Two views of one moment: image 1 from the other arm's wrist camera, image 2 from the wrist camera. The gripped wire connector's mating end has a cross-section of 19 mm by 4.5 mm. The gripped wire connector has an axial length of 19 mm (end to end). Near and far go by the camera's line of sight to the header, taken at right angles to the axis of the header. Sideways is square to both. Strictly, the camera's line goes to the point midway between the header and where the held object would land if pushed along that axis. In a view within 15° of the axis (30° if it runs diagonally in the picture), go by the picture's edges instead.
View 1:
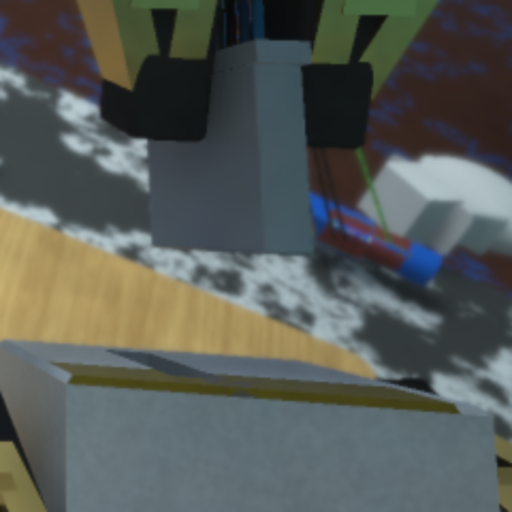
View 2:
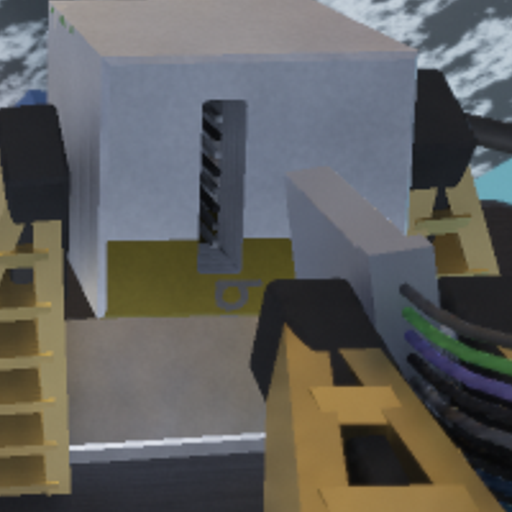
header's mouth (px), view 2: (222,188)
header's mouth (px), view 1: (159,363)
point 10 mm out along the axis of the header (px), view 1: (157,260)
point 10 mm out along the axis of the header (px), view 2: (259,227)
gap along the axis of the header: 0.0112 m
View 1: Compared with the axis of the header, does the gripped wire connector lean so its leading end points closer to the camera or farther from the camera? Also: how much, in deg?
2° farther
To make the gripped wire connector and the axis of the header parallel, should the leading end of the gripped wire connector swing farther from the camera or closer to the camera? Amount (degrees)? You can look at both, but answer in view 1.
2° closer
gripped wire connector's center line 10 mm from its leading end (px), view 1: (218,148)
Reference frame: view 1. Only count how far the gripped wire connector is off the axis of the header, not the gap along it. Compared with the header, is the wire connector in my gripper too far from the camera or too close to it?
It's too close to the camera.
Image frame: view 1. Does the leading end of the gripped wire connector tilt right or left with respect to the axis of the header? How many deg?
1° right
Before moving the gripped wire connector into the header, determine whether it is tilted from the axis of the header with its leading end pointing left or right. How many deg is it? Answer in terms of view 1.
1° right
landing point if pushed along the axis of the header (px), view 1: (227,371)
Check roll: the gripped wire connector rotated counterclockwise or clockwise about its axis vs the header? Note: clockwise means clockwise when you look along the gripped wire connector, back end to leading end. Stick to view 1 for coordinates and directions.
counterclockwise
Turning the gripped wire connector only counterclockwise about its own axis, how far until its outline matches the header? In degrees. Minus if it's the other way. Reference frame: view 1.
-9
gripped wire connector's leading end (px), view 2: (316,260)
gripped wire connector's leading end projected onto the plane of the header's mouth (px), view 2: (270,213)
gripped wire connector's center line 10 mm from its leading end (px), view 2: (363,313)
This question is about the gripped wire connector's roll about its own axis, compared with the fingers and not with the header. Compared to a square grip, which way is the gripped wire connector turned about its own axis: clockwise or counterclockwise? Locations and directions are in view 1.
counterclockwise
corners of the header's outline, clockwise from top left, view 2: (202,100), (247,99), (241,273), (197,274)
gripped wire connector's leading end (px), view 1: (224,251)
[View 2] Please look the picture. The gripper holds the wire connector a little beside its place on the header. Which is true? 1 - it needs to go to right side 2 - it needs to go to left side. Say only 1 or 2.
2
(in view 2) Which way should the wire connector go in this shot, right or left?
It should go left.
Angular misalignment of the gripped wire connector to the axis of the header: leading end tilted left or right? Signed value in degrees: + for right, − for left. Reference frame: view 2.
2
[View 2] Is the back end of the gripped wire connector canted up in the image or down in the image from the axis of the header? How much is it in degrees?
1° down
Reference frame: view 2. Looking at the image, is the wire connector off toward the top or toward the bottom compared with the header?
It's off toward the bottom of the image.
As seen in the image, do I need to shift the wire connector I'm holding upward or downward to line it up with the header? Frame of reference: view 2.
upward
